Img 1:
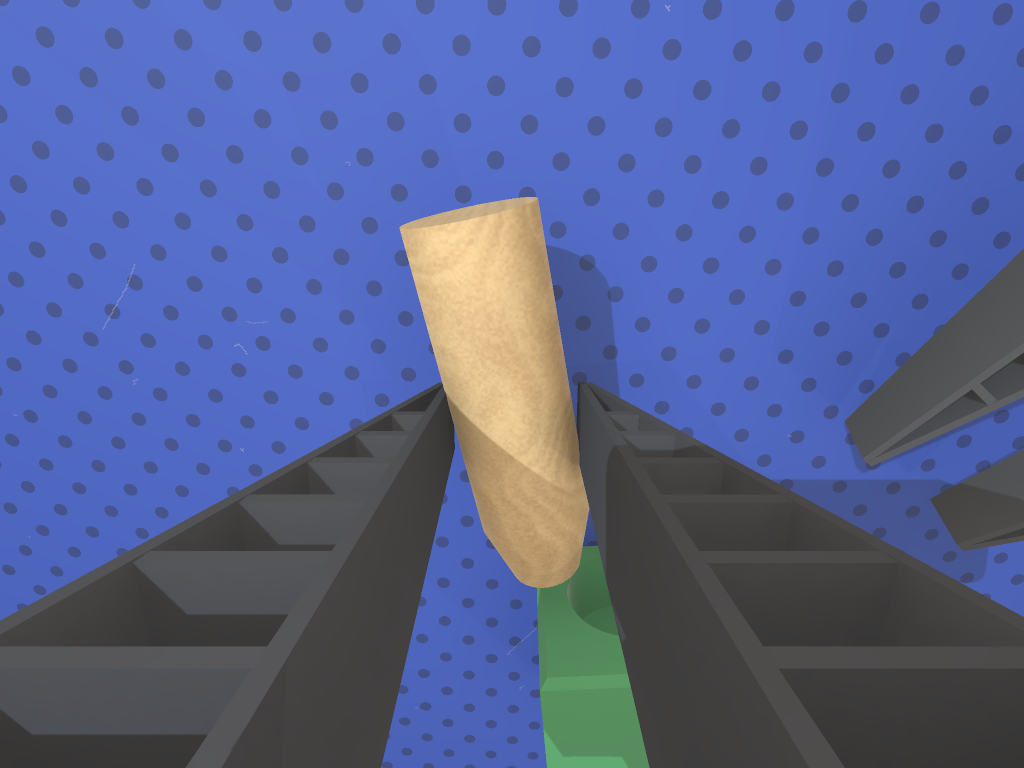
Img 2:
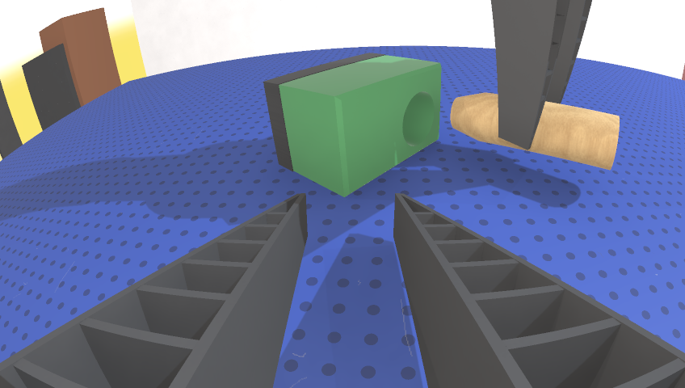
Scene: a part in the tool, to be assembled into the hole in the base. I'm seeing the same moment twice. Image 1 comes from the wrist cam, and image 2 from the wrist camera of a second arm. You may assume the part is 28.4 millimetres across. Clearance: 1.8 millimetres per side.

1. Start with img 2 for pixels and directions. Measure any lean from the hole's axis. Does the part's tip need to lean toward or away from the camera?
It needs to lean away from the camera.
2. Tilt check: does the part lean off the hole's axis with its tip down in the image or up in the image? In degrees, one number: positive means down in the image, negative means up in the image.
7
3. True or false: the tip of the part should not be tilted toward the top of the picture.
False
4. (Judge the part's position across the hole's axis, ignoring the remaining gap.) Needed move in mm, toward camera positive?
19 mm
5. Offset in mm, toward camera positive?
-19 mm
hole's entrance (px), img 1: (624, 590)
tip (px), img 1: (545, 560)
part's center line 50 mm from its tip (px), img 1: (510, 400)
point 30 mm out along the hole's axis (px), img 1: (622, 499)
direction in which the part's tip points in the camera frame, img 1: [0.19, 0.90, 0.40]
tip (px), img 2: (456, 113)
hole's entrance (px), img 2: (419, 119)
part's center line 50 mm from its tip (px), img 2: (539, 126)
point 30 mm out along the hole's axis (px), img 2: (466, 132)
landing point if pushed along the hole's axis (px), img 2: (438, 108)
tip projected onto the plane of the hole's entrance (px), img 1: (548, 596)
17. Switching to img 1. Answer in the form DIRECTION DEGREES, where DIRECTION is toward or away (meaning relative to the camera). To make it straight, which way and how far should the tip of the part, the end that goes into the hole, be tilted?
toward 5
